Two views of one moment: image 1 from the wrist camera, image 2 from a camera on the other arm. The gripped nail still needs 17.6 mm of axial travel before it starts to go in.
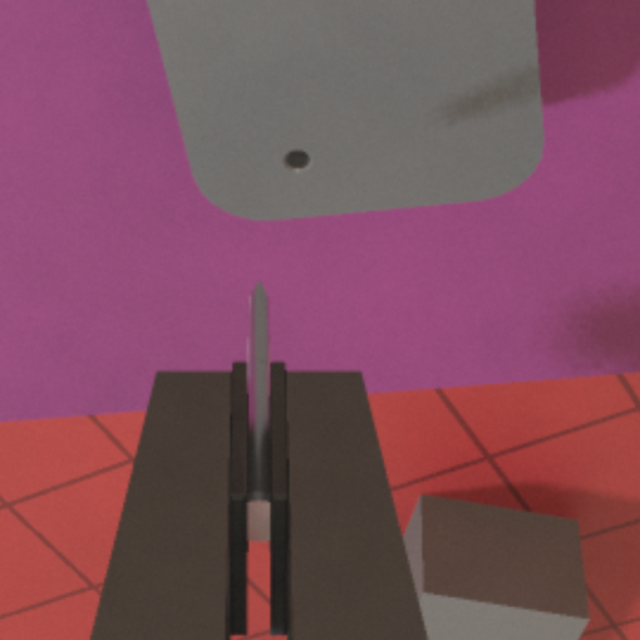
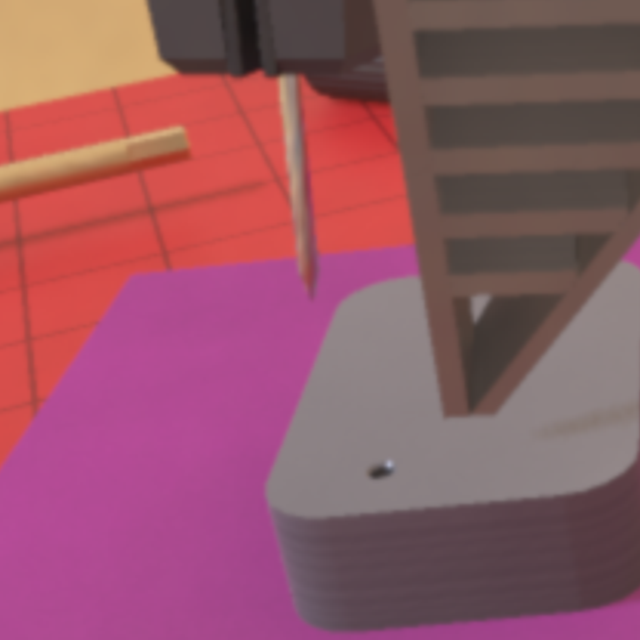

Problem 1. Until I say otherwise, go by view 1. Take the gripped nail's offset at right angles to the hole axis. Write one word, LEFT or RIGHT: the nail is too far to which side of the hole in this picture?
LEFT
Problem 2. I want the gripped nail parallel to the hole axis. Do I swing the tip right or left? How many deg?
right, 2.6°
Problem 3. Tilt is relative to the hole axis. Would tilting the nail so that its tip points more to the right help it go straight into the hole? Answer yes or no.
yes
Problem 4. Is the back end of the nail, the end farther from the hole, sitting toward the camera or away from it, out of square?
Toward the camera
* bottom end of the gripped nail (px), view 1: x=258, y=282
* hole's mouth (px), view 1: x=298, y=161
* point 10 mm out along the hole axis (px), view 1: x=294, y=227
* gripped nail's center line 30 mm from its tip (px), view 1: x=258, y=502
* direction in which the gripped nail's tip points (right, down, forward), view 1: [0.00, -0.53, 0.85]
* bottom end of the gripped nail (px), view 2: x=312, y=301
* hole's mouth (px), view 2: x=381, y=470
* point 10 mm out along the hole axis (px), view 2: x=360, y=375
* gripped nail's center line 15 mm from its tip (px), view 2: x=295, y=133
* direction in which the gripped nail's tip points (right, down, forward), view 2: [0.03, 0.94, 0.33]
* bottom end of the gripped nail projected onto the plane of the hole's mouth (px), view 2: x=351, y=471
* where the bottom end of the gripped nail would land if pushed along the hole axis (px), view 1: x=268, y=160
